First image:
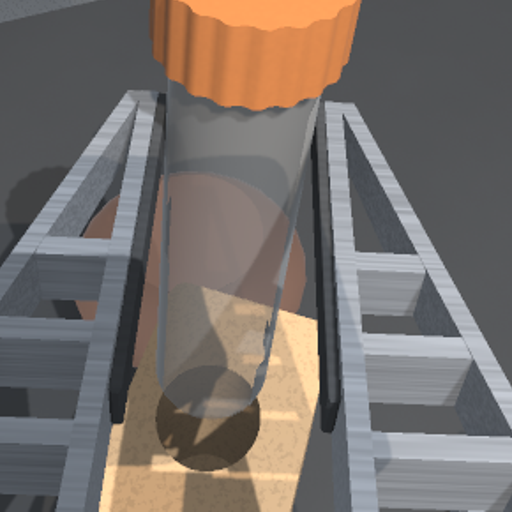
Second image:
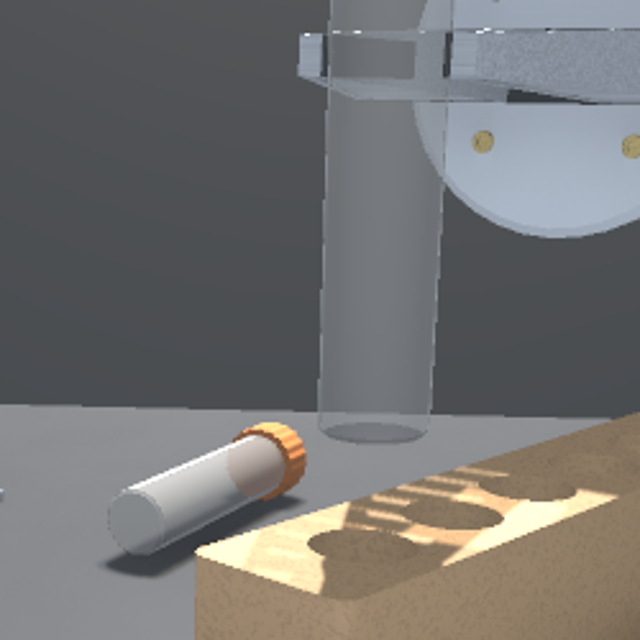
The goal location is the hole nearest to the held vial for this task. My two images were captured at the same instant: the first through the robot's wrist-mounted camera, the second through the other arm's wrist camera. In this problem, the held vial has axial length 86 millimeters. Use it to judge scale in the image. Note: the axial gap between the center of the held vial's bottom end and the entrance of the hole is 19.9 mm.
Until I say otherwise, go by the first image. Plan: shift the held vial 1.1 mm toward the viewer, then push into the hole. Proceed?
No. That move goes the wrong way. Shift the held vial 1.1 mm away from the viewer. Then guide it straight in.
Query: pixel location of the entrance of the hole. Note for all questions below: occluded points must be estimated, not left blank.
(208, 415)
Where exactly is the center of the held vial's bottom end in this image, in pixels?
(211, 365)
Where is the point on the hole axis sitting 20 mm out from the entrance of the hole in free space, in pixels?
(212, 359)
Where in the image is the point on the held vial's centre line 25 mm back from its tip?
(221, 281)
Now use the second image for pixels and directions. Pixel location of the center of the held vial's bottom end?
(373, 433)
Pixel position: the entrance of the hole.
(363, 545)
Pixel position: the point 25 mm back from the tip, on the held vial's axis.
(379, 283)
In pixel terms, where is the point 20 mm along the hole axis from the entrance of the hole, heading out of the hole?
(370, 433)
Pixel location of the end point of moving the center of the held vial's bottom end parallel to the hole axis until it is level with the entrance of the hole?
(365, 544)
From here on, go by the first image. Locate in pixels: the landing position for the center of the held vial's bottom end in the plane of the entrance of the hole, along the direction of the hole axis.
(207, 421)
